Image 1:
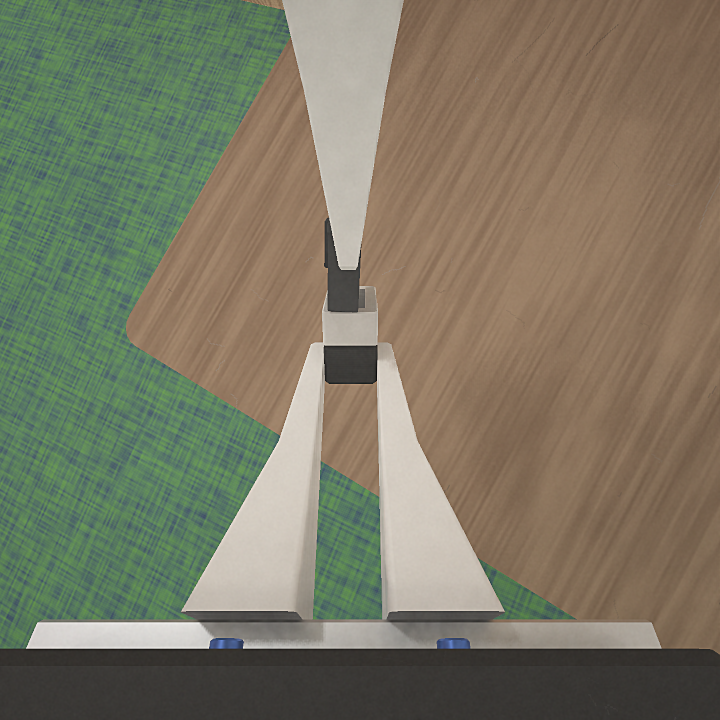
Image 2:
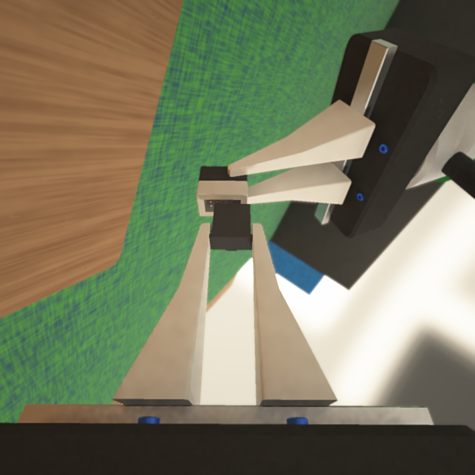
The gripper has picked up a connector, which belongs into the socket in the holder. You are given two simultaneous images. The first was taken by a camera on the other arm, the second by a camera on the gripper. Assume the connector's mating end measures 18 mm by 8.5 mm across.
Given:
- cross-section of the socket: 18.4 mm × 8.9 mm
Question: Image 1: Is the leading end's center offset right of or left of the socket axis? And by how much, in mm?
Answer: left, 2.1 mm
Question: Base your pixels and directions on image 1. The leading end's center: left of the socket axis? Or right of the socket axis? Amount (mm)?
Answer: left, 2.1 mm
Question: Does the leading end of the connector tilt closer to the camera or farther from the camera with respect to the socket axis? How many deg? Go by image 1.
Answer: closer, 1 degree
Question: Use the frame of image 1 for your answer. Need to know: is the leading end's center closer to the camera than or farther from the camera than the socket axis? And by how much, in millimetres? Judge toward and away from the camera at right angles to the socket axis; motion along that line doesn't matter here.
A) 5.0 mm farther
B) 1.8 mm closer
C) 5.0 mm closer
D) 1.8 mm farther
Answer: C
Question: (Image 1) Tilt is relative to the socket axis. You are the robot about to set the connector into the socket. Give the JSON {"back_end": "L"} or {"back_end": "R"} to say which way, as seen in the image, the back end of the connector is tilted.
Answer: {"back_end": "R"}
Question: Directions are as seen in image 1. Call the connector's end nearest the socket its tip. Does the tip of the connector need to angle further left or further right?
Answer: Further right
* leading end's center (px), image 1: (343, 301)
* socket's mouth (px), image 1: (350, 297)
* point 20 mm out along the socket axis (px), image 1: (350, 230)
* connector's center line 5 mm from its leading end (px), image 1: (344, 285)
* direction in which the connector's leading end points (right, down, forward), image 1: [-0.05, 0.90, 0.44]
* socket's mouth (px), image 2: (222, 206)
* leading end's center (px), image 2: (232, 209)
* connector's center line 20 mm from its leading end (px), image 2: (231, 238)
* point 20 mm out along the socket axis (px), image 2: (220, 236)
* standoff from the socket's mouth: 0.4 mm
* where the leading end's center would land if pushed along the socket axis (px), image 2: (232, 208)
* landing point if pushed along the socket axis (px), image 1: (343, 303)
